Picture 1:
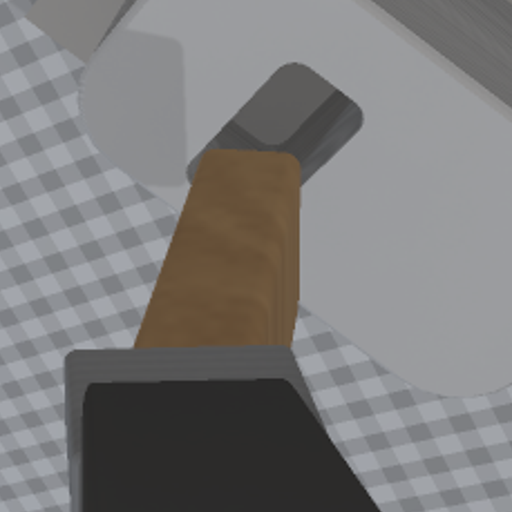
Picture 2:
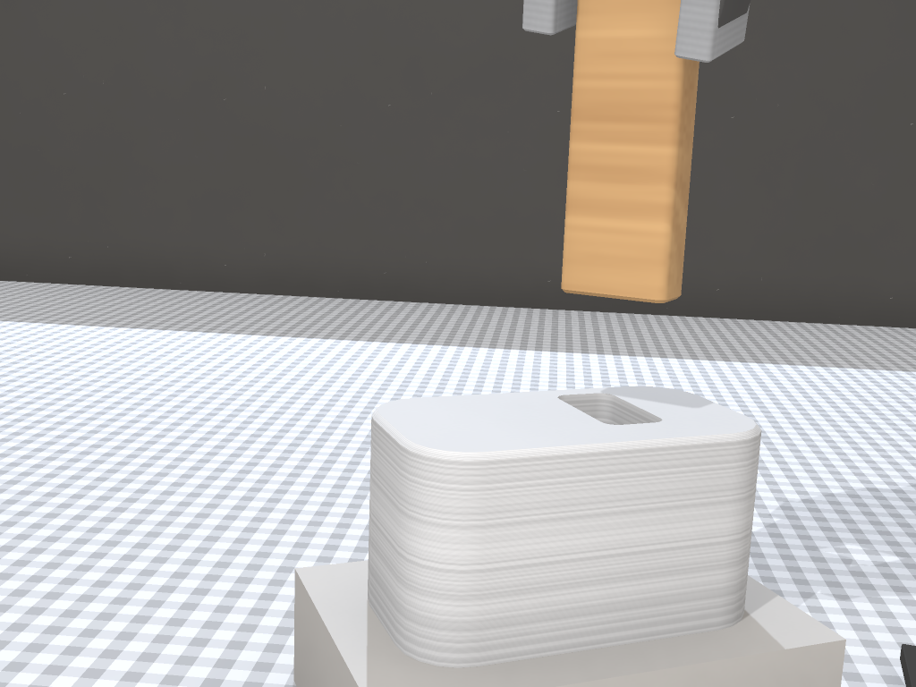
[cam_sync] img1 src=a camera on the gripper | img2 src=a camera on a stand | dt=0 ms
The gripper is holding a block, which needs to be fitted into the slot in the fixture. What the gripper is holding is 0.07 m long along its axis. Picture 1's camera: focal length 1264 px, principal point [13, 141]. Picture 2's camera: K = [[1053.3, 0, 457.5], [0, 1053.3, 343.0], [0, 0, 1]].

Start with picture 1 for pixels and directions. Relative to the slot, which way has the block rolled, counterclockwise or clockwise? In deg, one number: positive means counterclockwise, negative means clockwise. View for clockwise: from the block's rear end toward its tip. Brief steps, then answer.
Across its tip, its midline runs from [209, 228] to [294, 235]
Matched to the slot, that would run from [217, 206] to [284, 256]
So it's rolled about 39° counterclockwise
=> 39
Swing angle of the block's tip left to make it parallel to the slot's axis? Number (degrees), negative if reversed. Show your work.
Tip at [251, 231]
20 mm back along its center line: [226, 325]
If it were straight, that would be at [226, 325]
The difference has a component of 0.0 px right
At about 9.25 px/mm, that's 0.0 / 9.25 = 0.0 mm
Its rear end leans asin(0.0 / 20) = 0° that way
=> 0
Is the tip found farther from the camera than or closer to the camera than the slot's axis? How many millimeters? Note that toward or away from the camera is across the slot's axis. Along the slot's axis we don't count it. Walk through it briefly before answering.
Picture 1: tip at [251, 231], slot at [272, 147]
Picture 2: tip at [620, 295], slot at [608, 408]
Let g be the gap along the axis, d the offset away from picture 1's camera, and s the offset to the right in picture 1
s ≈ 0.2 mm
In picture 1 it looks 10.8 mm out along the axis: 0.48 g + 0.88 d = 10.8
In picture 2 it looks 24.0 mm out along the axis: 0.97 g + 0.14 d - 0.2 s = 24.0
Solving: g = 25.0 mm, d = -1.4 mm
=> Closer, 1.4 mm
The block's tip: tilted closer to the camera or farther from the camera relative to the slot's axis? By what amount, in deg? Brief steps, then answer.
If it were straight, the block would be seen about 32° from end-on
It's seen about 32° from end-on
Its rear end leans 32 - 32 = 0°
=> 0°
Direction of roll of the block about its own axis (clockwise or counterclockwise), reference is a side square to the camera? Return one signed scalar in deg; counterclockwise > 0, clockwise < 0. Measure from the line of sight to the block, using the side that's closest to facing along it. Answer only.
13
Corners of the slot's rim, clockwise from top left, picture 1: [291, 53], [373, 116], [253, 233], [177, 175]
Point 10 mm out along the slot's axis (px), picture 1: [262, 181]
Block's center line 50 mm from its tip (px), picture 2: [636, 51]
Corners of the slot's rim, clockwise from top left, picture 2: [553, 395], [608, 392], [667, 421], [608, 425]
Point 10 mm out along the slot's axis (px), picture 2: [611, 363]
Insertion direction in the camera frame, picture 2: [-0.04, 0.98, 0.19]
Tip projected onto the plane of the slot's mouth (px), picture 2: [612, 409]
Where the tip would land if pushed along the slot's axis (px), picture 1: [275, 139]
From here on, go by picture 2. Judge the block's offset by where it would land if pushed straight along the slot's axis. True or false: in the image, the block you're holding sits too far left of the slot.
False
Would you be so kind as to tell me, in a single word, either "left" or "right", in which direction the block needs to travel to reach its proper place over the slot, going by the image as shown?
left
